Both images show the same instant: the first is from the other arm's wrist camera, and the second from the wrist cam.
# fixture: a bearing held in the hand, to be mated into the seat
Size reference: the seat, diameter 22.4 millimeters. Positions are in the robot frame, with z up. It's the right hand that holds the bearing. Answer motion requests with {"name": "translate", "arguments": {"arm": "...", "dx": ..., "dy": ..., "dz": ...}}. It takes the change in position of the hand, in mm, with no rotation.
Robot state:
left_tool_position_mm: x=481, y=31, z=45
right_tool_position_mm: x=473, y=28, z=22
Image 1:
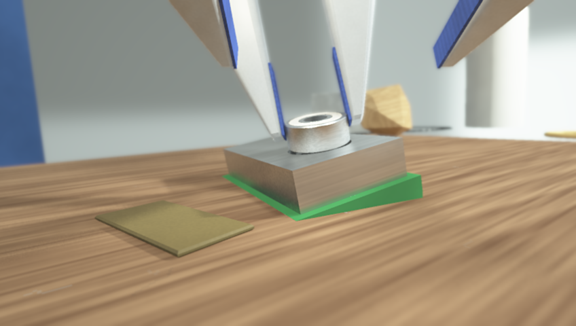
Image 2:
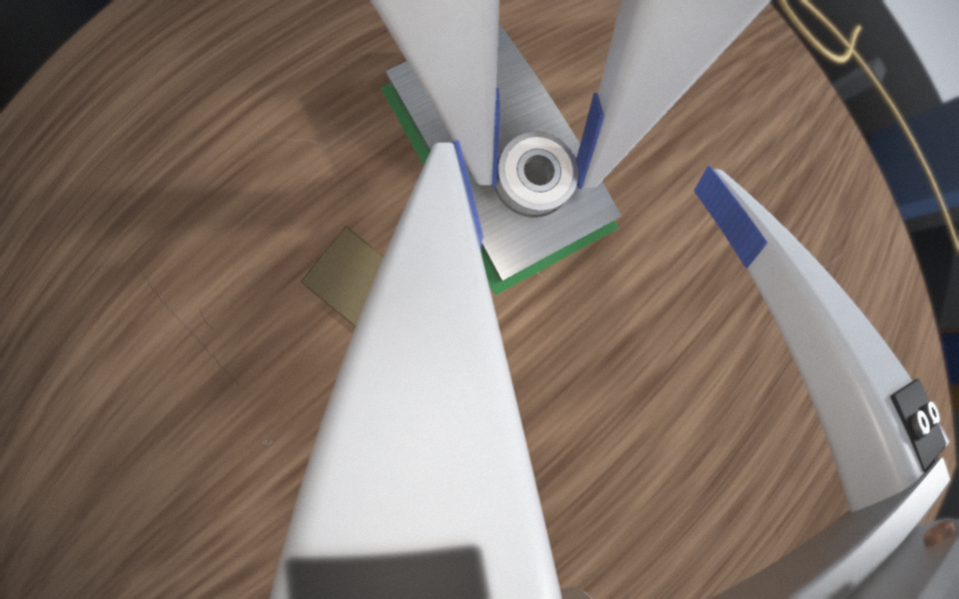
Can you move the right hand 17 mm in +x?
{"name": "translate", "arguments": {"arm": "right", "dx": 17, "dy": 0, "dz": 0}}
